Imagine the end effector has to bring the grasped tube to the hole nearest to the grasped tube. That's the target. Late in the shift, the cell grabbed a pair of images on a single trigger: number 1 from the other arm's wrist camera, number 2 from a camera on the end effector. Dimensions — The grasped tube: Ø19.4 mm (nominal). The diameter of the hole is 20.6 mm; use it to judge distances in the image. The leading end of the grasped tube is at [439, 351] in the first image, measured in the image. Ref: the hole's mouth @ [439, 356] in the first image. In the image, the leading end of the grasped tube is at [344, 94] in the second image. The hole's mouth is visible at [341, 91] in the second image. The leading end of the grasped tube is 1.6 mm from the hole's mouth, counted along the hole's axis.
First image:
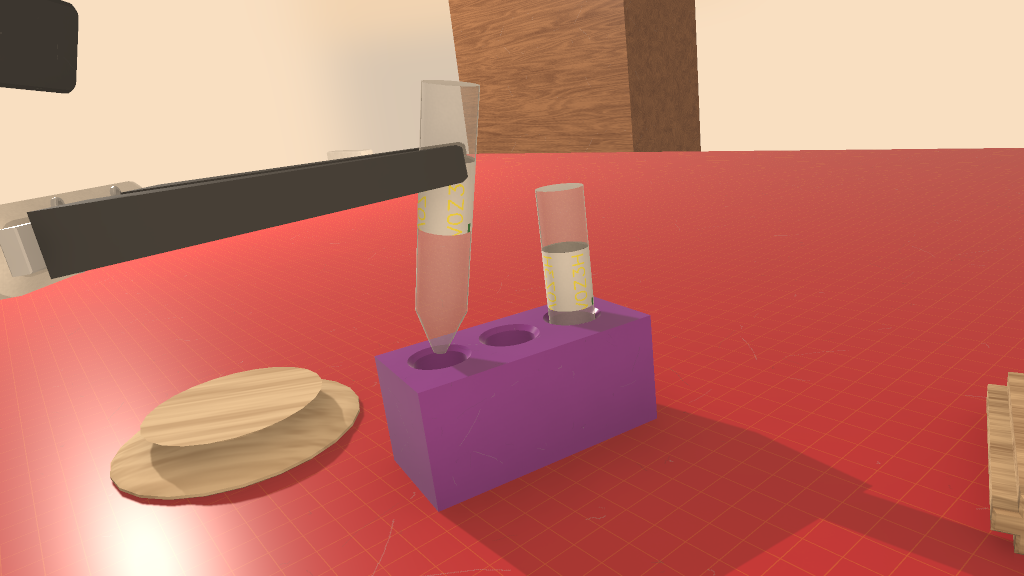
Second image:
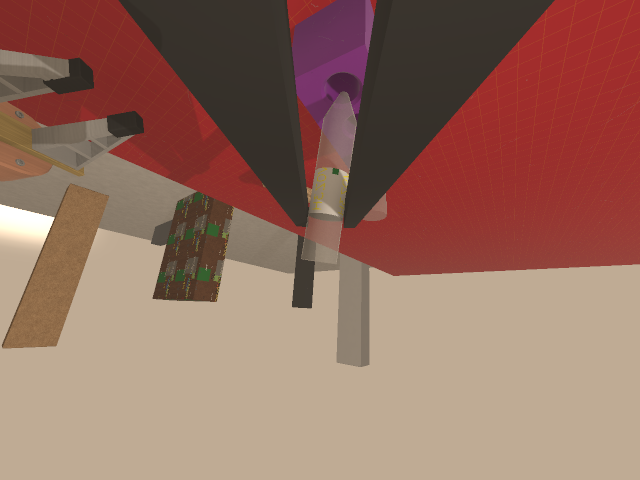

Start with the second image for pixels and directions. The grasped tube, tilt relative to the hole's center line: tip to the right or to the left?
right

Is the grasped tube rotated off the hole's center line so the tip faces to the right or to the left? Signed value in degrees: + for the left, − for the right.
-6

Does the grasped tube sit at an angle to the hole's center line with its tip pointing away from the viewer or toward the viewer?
toward

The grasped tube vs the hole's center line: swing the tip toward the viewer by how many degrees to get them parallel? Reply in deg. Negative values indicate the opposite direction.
-11

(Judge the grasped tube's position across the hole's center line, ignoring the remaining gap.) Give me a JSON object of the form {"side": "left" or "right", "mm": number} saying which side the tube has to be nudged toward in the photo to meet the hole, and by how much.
{"side": "left", "mm": 1}

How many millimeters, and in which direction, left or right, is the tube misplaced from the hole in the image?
1 mm, right
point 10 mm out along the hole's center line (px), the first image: [435, 332]
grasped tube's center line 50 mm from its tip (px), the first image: [444, 225]
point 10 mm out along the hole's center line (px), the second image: [341, 105]
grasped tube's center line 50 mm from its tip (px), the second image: [331, 176]
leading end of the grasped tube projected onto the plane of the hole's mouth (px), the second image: [344, 92]
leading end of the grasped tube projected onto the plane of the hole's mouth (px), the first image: [440, 355]
